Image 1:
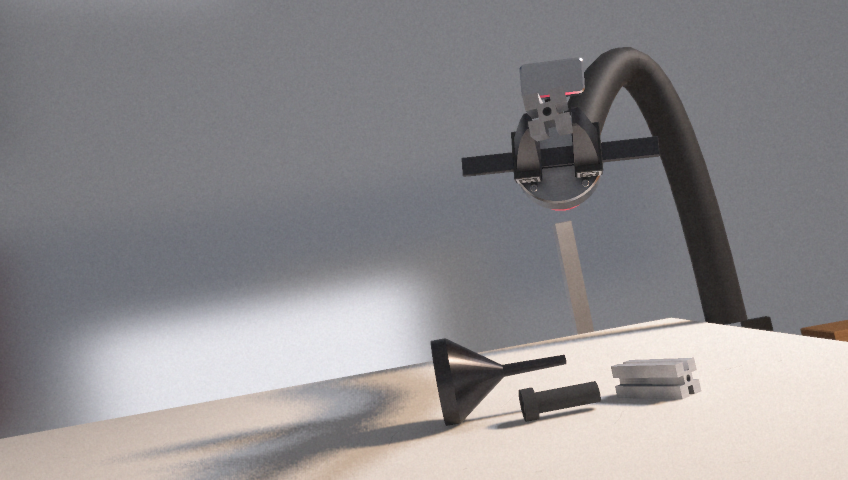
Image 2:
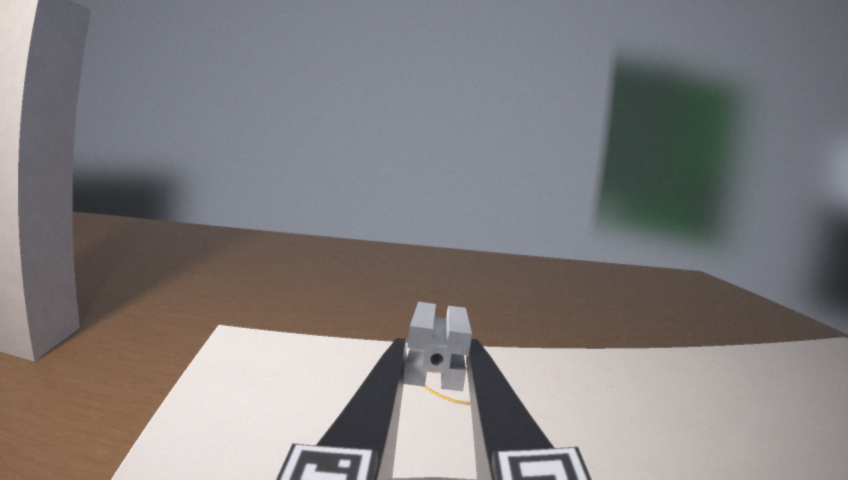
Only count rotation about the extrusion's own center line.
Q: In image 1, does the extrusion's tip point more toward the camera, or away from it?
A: Toward

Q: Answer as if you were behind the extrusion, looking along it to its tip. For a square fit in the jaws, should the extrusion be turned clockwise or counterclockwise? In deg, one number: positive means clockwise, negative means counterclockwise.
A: -7

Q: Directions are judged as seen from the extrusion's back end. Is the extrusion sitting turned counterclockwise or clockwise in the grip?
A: Clockwise

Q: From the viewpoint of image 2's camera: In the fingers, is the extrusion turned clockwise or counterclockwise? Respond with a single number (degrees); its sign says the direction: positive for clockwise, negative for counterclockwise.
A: 7
